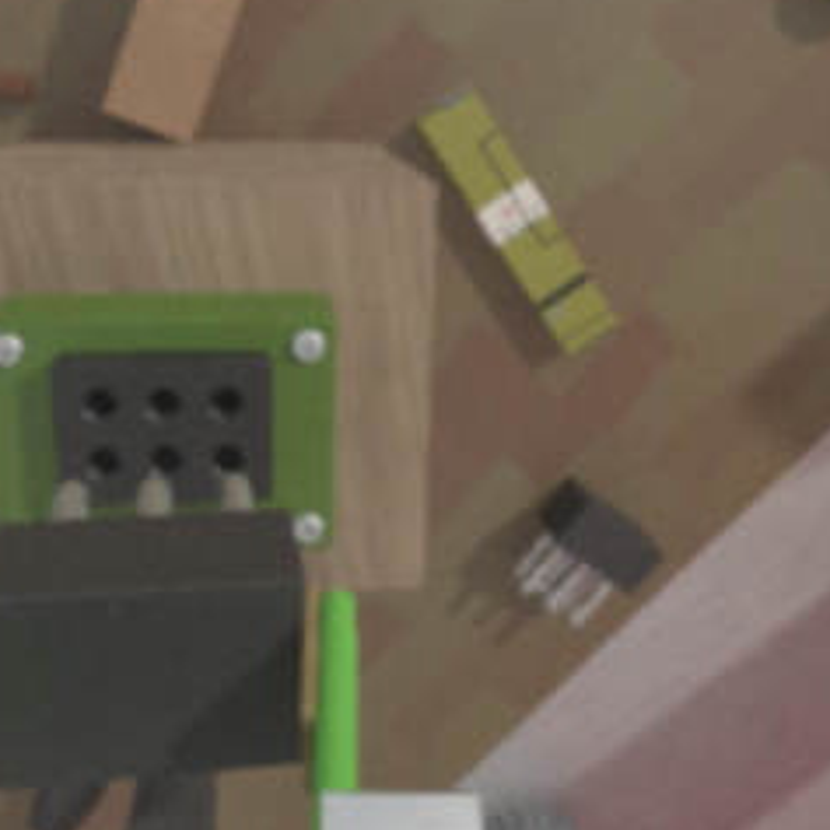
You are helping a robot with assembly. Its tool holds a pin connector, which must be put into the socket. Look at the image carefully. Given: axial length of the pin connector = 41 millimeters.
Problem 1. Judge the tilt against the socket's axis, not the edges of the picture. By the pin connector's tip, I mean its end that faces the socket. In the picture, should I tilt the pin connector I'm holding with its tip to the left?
No
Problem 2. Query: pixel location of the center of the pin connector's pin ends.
(155, 527)
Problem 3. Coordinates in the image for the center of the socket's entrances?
(164, 433)
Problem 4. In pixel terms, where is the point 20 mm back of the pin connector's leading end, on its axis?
(151, 593)
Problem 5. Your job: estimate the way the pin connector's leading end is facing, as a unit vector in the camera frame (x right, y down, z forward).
[-0.14, -0.29, 0.95]
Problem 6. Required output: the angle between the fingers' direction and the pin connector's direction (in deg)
23
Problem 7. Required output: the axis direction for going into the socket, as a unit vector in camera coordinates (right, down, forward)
[-0.07, -0.29, 0.96]
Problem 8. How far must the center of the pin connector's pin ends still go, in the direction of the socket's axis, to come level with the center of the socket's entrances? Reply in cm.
4.10 cm
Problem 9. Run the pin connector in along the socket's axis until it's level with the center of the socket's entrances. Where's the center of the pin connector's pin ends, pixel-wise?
(178, 434)
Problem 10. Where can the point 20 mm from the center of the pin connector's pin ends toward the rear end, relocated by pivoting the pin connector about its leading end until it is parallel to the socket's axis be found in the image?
(140, 593)
